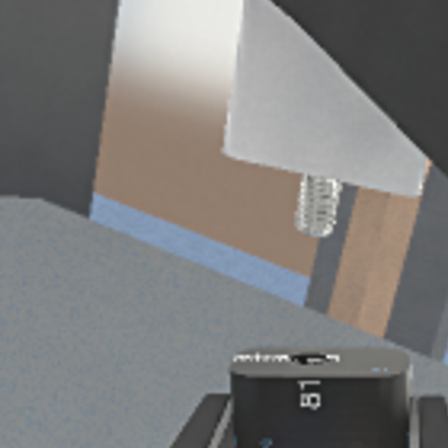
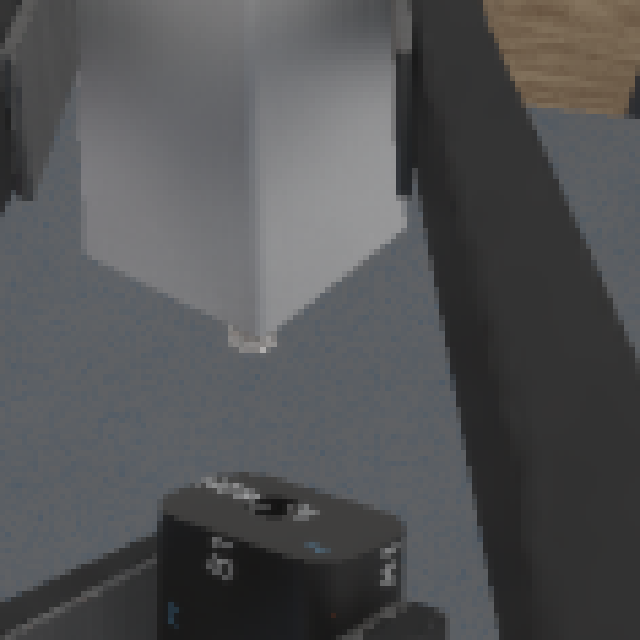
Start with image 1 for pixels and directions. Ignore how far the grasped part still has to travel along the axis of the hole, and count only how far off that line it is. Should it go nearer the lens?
No

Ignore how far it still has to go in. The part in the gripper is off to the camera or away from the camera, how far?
To the camera, 7.4 mm.

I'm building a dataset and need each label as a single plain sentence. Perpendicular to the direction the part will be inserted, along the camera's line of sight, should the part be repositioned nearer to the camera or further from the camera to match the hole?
It should be repositioned further from the camera.

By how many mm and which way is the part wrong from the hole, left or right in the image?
1.4 mm right

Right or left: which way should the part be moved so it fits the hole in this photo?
left

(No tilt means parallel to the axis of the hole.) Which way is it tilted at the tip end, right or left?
left

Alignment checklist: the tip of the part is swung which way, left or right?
left

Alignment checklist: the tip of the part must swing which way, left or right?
right

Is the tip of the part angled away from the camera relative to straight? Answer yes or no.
yes
